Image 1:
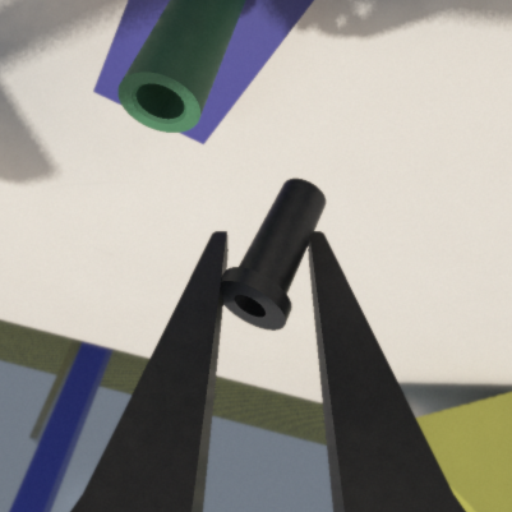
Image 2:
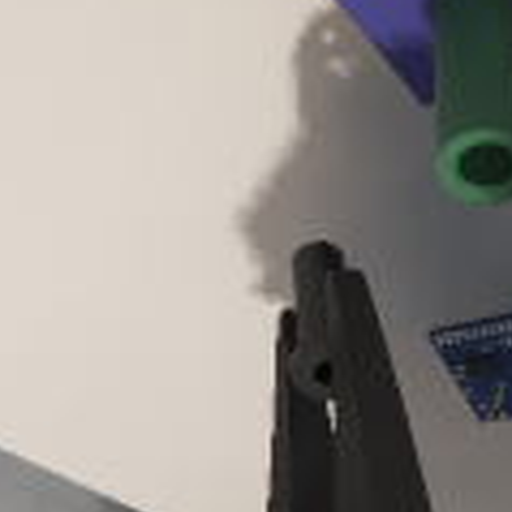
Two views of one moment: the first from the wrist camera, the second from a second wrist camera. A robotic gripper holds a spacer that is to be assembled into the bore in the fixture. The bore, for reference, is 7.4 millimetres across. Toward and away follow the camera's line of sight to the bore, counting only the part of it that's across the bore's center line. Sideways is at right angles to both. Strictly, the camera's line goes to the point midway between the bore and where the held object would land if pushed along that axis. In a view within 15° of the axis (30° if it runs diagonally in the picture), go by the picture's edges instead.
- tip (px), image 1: [303, 195]
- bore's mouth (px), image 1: [159, 104]
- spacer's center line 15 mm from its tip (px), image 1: [262, 279]
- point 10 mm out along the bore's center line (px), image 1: [133, 157]
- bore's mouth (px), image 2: [487, 168]
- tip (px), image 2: [317, 262]
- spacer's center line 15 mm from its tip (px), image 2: [328, 348]
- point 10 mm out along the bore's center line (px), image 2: [489, 234]
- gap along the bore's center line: 4.1 mm
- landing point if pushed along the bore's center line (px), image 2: [320, 238]
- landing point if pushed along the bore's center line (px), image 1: [307, 173]

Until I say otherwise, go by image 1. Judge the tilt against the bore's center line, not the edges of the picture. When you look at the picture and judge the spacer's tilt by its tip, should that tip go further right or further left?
The tip should go further left.

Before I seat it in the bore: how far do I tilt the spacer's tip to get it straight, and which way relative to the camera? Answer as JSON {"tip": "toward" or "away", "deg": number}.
{"tip": "toward", "deg": 1.8}

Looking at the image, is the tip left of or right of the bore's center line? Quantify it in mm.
right, 24.7 mm

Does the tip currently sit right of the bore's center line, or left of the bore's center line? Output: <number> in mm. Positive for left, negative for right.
-24.7

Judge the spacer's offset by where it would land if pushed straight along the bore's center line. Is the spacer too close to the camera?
No.

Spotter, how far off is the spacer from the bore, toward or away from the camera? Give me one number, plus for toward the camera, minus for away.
-5.9 mm
